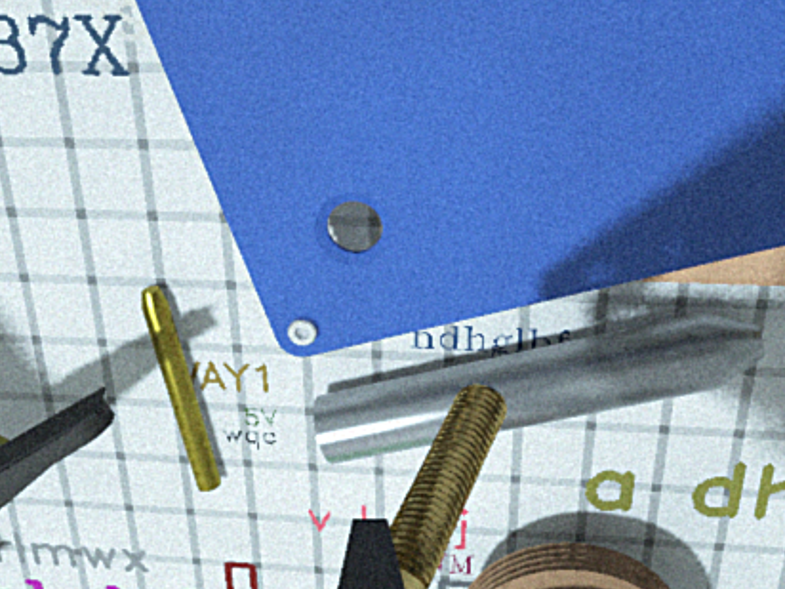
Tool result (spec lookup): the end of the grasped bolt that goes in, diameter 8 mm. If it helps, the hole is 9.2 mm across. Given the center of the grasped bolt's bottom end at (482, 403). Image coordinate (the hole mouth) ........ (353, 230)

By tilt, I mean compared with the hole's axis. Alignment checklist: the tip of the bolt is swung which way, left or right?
right
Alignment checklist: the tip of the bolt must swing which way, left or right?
left
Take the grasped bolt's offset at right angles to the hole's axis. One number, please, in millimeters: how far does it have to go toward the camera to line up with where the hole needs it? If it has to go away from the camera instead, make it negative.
+12.1 mm
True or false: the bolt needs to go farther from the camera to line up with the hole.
False
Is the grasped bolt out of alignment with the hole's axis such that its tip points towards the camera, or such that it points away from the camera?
towards
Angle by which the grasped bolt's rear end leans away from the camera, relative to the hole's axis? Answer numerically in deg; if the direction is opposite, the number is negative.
7
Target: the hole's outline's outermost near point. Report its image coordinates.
(357, 204)
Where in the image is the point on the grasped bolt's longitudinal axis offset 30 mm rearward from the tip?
(417, 537)
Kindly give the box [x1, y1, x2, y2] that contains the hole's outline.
[325, 203, 381, 255]
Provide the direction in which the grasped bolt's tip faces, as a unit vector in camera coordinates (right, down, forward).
[0.37, -0.56, 0.74]
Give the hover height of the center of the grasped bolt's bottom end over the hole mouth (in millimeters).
25.0 mm
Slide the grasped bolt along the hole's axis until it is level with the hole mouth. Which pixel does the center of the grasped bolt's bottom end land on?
(488, 323)
